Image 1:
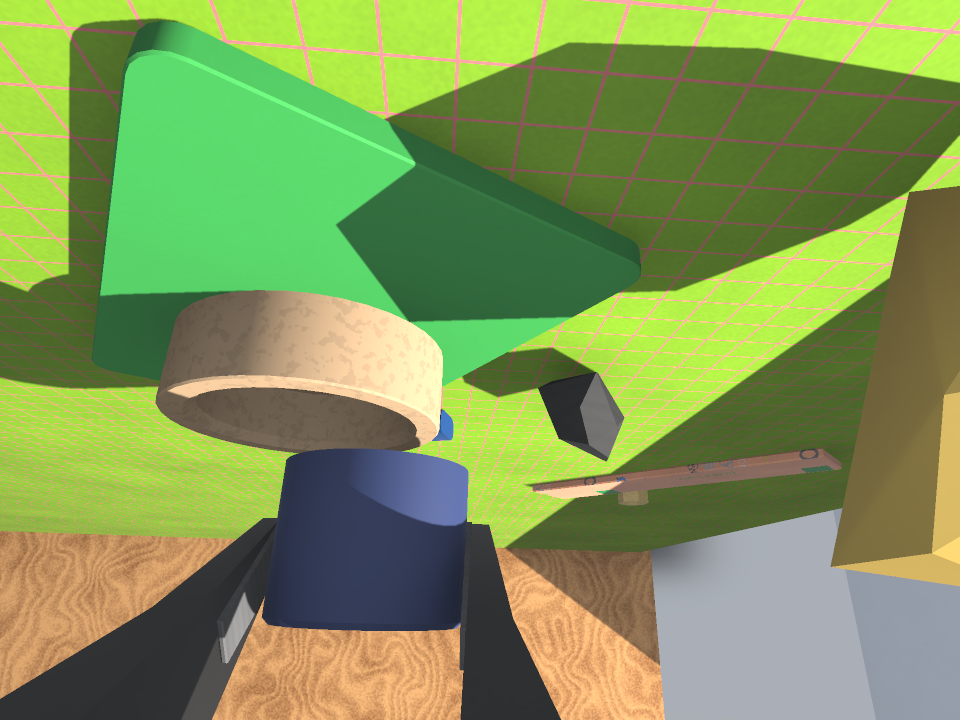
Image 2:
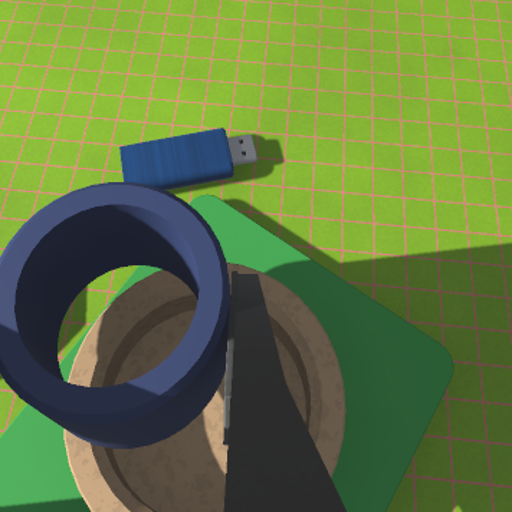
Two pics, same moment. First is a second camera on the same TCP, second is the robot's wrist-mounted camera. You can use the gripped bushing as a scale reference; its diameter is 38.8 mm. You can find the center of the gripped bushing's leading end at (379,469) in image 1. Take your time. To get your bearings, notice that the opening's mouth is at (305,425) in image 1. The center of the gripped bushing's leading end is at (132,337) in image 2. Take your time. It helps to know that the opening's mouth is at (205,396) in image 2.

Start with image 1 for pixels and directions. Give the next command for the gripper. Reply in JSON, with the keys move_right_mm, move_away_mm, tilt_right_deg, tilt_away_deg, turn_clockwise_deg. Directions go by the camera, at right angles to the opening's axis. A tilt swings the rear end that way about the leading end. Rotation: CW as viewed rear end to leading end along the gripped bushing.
{"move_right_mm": -16.3, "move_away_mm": -5.5, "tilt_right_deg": 0, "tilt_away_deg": 0, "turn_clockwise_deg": 0}
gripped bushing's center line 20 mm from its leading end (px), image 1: (369,567)
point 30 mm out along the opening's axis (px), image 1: (282,580)
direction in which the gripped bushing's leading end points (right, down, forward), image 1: [0.03, -0.93, 0.38]
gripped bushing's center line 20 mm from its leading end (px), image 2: (117,308)
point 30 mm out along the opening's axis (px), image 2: (197,364)
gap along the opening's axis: 6.9 mm
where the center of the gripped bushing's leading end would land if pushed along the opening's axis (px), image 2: (137,345)
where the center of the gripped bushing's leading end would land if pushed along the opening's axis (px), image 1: (382,438)
